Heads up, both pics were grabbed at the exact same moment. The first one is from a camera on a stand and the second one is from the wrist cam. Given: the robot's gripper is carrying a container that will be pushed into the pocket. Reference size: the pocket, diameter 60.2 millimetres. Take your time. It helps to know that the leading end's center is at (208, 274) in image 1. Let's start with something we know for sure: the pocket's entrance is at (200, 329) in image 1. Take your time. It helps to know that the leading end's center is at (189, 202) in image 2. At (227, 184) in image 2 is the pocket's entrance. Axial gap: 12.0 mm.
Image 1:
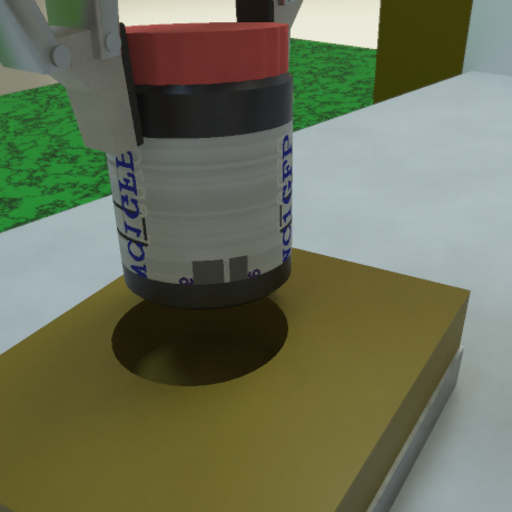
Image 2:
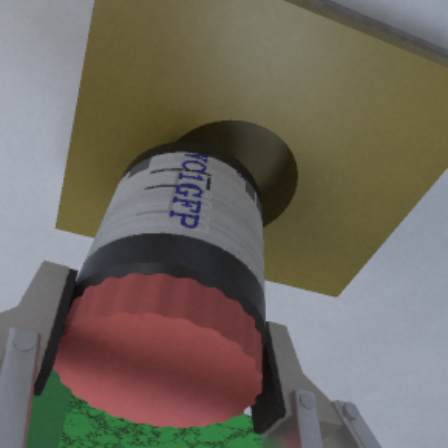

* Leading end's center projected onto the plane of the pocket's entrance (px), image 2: (190, 186)
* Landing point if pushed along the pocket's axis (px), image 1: (211, 303)
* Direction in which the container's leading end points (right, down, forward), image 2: [0.09, -0.62, 0.78]
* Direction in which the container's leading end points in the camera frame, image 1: [0.02, 0.87, 0.50]
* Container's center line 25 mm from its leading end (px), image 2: (181, 243)
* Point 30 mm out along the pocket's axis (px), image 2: (232, 229)
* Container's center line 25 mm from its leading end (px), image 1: (204, 205)
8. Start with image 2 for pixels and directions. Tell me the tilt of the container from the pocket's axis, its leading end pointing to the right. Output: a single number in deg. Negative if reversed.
6
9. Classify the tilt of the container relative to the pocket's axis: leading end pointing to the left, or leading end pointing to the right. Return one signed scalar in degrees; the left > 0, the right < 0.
-6
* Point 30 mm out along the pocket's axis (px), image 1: (191, 250)
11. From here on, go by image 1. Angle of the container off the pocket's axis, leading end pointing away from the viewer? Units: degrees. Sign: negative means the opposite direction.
-5
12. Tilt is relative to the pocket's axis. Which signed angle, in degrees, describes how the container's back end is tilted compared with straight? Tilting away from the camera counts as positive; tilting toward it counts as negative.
+5°
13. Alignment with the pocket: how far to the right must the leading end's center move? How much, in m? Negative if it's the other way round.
-0.005
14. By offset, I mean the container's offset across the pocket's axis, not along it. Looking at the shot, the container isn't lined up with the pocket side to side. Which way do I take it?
Left
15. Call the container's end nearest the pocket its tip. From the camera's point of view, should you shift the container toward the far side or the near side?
The near side
